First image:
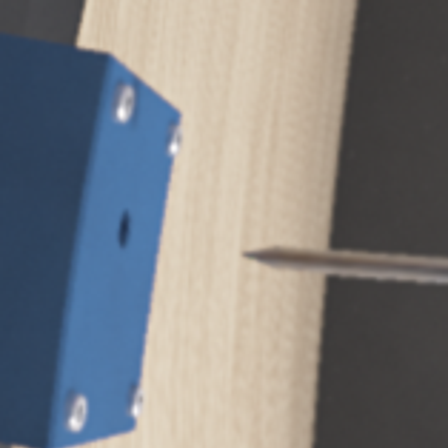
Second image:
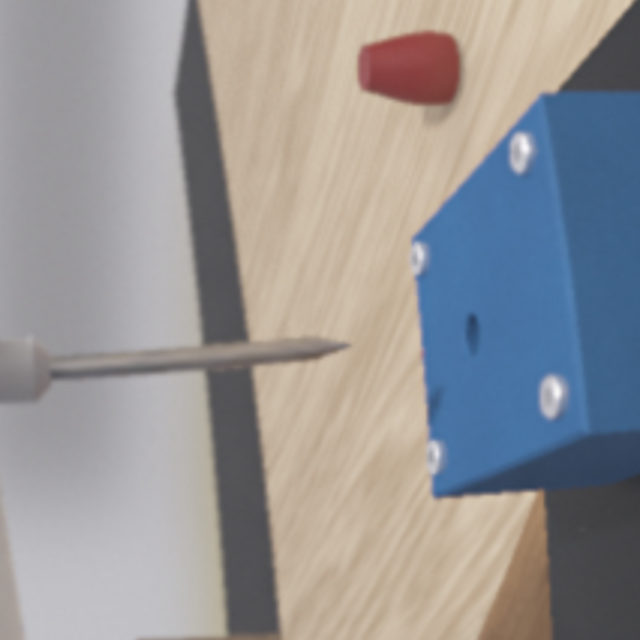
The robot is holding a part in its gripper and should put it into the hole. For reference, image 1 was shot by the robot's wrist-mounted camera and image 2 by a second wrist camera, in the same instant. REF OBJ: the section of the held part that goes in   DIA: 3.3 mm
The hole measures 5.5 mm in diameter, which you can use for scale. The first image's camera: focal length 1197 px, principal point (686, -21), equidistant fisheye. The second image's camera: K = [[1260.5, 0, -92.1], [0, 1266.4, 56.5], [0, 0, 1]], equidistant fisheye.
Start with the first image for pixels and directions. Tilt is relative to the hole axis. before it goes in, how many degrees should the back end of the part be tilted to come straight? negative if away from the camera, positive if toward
-3°

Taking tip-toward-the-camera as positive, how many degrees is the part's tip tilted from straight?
-3 degrees

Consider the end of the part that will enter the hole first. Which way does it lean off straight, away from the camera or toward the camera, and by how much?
Away from the camera, 3°

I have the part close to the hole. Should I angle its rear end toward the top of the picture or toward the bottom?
Bottom

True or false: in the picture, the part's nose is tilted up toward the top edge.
False

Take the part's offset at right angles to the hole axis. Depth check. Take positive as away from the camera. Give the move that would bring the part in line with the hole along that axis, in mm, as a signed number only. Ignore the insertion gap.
+0.9

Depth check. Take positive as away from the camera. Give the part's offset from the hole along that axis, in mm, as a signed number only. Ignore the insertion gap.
-0.9

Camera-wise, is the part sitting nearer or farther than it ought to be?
nearer

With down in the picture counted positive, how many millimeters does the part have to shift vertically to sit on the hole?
-0.8 mm

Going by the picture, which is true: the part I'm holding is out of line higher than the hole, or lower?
lower
